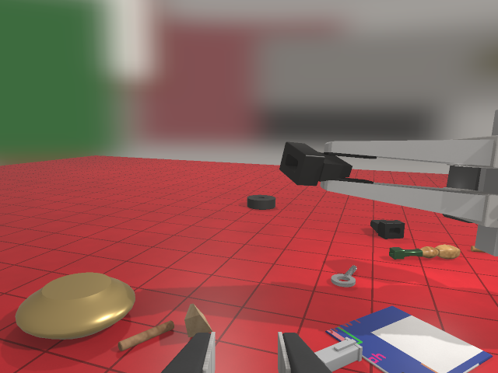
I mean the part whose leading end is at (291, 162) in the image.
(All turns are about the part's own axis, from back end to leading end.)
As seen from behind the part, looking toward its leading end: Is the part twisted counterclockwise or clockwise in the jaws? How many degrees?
counterclockwise, 17°
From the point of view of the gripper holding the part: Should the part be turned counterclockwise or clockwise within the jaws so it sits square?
clockwise
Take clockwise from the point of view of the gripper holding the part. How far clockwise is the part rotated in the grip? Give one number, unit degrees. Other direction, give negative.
-17
